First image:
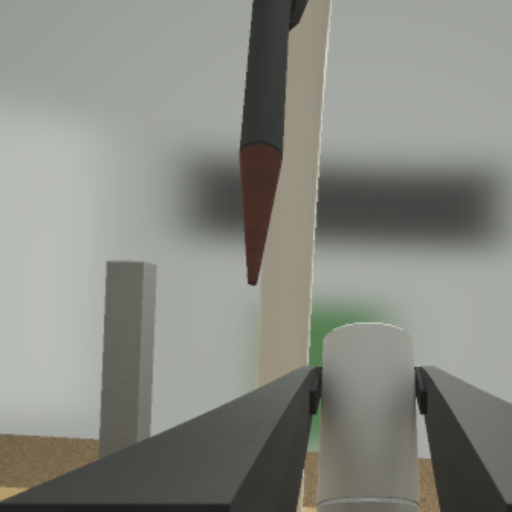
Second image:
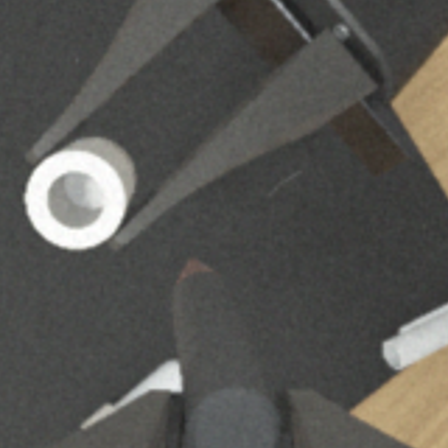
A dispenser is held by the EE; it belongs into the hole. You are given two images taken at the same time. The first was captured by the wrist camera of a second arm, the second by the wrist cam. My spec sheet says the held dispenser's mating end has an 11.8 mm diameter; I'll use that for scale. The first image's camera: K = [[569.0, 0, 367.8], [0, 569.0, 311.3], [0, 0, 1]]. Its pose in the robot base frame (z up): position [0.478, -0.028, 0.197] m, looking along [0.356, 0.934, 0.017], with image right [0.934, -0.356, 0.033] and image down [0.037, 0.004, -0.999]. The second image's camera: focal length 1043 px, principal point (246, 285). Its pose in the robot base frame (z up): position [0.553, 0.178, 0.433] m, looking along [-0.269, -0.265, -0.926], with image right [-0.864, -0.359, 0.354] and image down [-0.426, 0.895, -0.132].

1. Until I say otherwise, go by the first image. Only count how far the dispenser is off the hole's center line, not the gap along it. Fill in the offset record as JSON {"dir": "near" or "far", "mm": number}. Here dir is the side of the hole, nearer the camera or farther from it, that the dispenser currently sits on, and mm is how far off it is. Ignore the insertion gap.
{"dir": "near", "mm": 8.3}

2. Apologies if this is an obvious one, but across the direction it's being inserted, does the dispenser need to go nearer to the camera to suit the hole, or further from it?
further

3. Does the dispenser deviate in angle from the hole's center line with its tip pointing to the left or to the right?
Right

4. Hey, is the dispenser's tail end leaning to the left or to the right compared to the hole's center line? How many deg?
Left, 2°

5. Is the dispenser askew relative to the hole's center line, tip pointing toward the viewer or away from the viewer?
Away

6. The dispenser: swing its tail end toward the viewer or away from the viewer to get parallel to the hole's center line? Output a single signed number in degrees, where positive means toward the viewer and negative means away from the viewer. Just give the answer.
-2
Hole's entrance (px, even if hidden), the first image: (368, 341)
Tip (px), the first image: (252, 283)
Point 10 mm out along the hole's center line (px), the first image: (368, 306)
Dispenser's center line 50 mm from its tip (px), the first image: (263, 128)
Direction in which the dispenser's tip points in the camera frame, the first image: [0.03, 0.90, -0.43]
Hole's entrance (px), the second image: (75, 200)
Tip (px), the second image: (193, 263)
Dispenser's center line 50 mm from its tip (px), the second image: (205, 312)
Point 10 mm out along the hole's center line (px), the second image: (71, 205)
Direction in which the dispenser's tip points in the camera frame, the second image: [-0.09, -0.20, 0.97]
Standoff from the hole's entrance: 10.6 mm
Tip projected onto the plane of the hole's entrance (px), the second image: (192, 255)
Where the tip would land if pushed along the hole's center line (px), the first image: (248, 321)

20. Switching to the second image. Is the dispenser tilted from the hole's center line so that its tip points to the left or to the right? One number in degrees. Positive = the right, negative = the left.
-2

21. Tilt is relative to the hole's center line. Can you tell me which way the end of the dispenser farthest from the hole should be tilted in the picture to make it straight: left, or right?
Left
